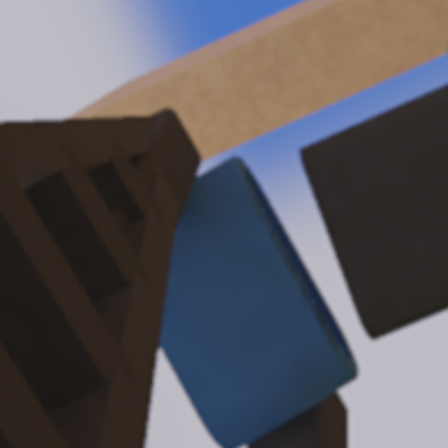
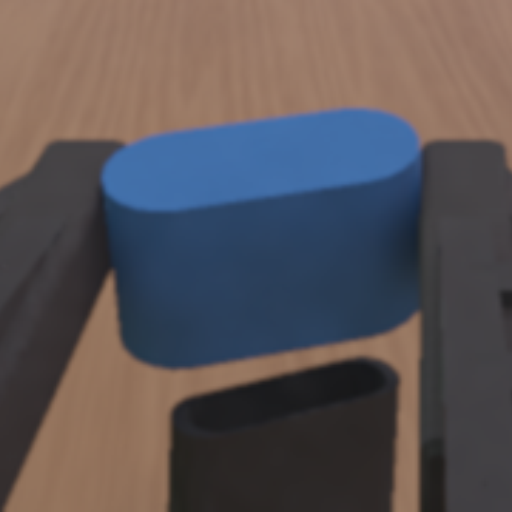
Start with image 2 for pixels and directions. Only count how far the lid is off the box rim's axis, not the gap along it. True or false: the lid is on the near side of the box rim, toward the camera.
False

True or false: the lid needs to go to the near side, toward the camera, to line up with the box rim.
True

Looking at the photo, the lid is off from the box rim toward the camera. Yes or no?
No

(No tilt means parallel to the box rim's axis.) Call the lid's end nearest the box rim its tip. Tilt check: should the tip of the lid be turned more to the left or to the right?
left

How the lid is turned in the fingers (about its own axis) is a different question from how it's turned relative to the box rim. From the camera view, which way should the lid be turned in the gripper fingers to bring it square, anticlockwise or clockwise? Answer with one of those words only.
clockwise

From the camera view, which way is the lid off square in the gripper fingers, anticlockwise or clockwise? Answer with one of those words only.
anticlockwise

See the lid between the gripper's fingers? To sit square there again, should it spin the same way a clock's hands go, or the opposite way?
It should spin the same way as a clock's hands, by 13.8°.

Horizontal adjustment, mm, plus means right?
1.2 mm

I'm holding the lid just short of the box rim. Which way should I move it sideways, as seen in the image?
Right.

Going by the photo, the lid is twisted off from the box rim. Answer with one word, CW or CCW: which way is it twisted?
CW

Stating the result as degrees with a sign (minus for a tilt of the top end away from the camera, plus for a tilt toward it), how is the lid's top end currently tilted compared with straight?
+8.9°

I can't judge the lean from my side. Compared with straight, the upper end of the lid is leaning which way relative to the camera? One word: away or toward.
toward

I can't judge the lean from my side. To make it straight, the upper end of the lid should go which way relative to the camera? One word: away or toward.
away
